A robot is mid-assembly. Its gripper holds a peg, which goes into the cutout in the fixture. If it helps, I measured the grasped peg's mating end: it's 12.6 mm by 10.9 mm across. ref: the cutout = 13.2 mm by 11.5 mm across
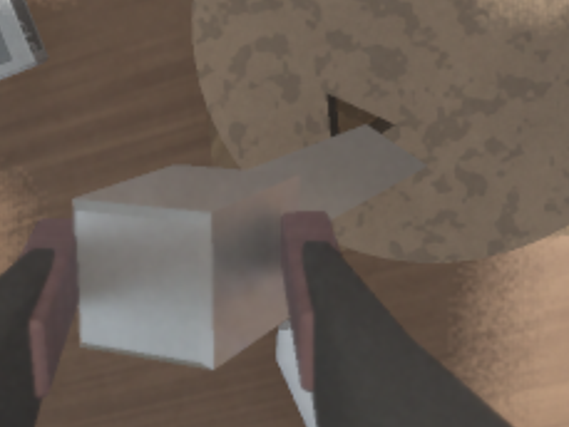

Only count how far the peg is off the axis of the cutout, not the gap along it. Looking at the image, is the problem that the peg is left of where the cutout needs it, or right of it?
It's right of it.
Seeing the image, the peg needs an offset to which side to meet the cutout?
The left
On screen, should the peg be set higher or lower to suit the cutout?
higher
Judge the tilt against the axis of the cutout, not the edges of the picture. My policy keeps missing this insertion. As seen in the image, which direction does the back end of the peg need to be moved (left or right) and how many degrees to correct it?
Right, 18 degrees
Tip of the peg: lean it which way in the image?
Left
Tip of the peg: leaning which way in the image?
Right
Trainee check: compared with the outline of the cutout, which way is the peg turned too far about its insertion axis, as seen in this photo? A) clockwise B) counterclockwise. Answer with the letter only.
A
